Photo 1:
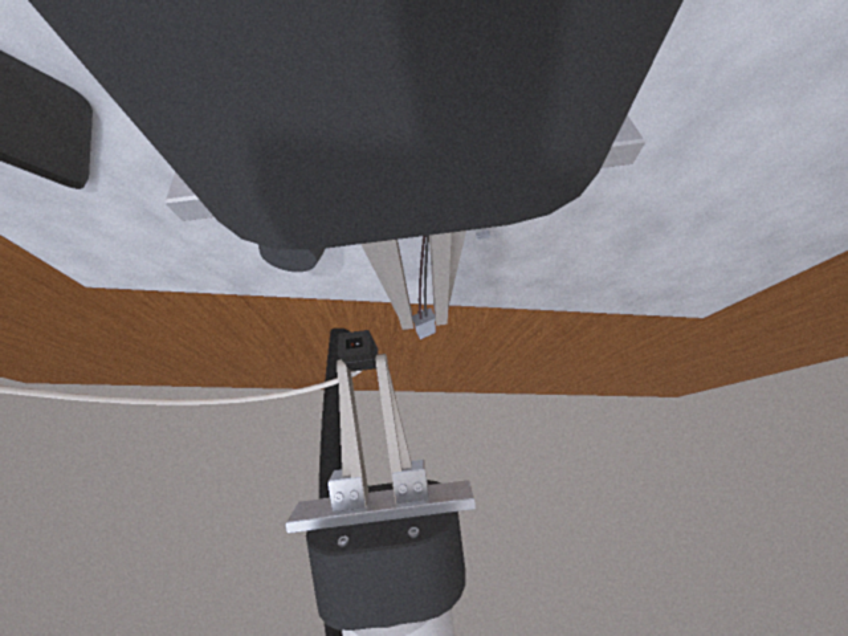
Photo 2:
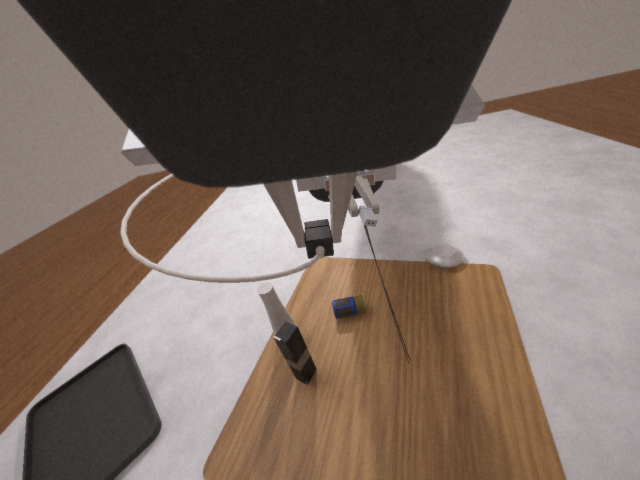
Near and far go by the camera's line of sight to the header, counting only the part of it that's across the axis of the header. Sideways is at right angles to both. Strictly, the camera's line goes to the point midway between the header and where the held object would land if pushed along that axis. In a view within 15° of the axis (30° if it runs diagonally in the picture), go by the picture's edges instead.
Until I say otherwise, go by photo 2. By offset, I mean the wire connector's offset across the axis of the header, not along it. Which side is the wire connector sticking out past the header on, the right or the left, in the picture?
right
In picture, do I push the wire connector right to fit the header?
No
